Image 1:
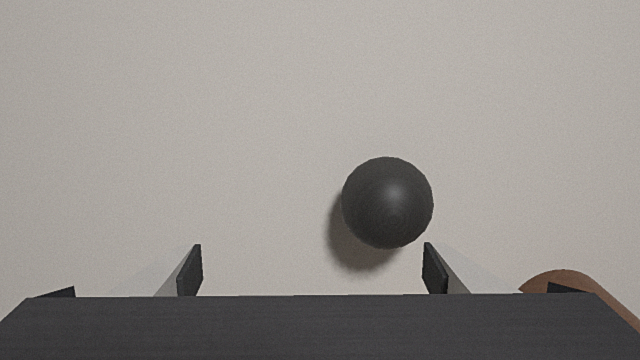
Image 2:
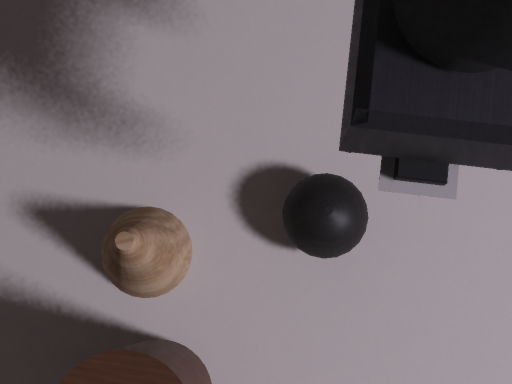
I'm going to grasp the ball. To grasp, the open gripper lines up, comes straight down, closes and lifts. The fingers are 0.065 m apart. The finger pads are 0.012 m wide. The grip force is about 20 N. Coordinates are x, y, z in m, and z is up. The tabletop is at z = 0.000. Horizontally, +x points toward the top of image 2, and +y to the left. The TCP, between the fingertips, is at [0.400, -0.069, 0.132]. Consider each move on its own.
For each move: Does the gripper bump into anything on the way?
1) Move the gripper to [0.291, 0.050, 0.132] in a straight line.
No.
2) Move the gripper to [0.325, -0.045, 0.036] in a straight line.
Yes.
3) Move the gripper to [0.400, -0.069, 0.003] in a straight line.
Yes.
